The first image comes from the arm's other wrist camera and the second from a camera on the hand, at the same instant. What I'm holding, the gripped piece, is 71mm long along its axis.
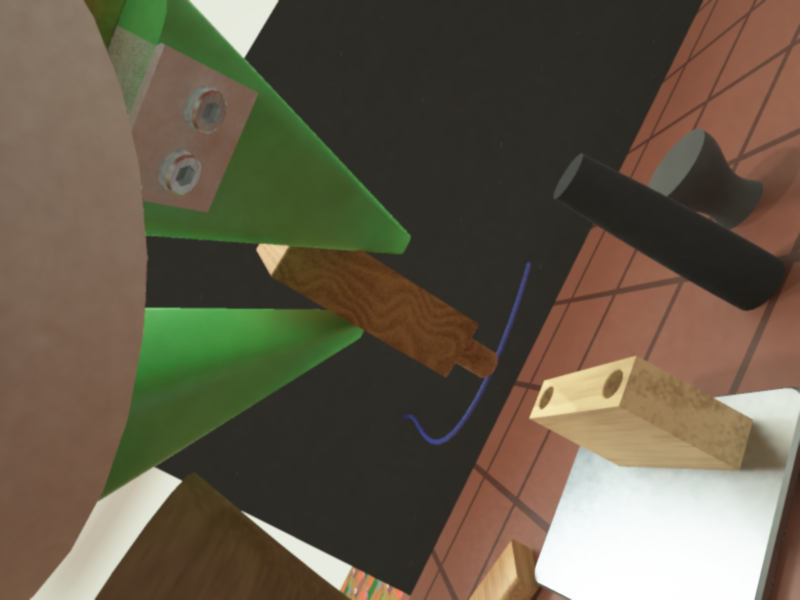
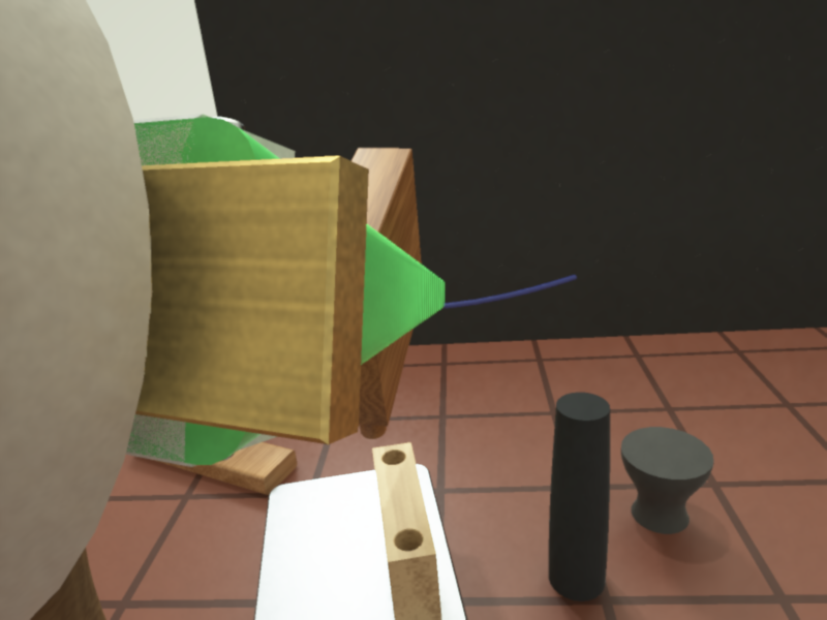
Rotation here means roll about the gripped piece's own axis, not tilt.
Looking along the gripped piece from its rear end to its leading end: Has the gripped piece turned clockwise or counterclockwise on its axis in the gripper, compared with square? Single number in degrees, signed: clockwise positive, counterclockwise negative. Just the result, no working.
-9.2
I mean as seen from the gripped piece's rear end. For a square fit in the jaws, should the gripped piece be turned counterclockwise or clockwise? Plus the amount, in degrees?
clockwise, 9.2°
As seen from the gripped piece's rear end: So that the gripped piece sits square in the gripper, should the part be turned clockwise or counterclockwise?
clockwise
